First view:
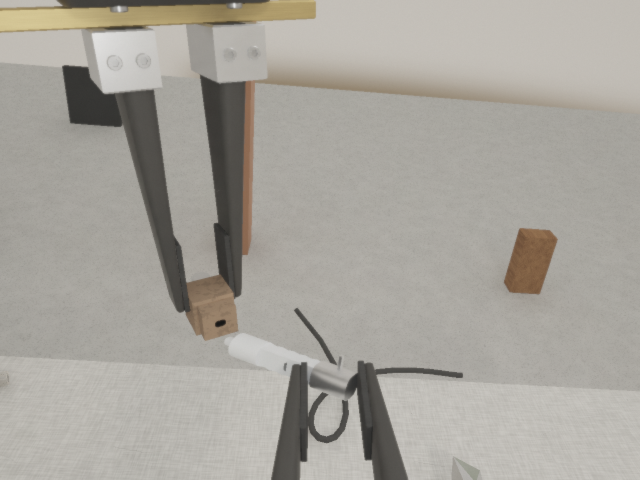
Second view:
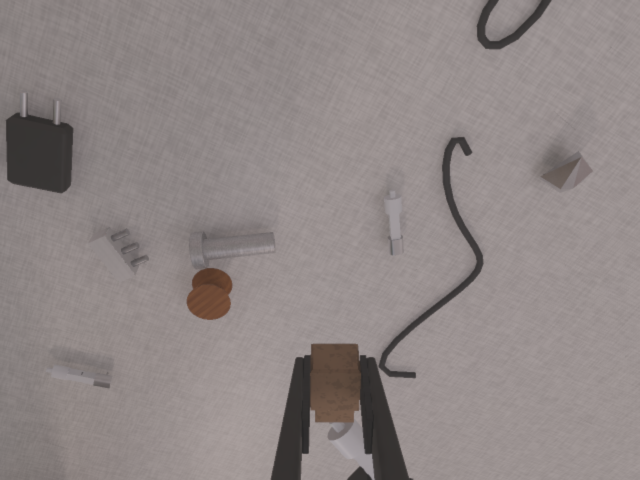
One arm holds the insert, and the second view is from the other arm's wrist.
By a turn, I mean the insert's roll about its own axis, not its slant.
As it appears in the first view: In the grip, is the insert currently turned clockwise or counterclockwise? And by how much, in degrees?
20.6° clockwise
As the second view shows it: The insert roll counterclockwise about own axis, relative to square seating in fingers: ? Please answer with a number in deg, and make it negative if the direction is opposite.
20.6
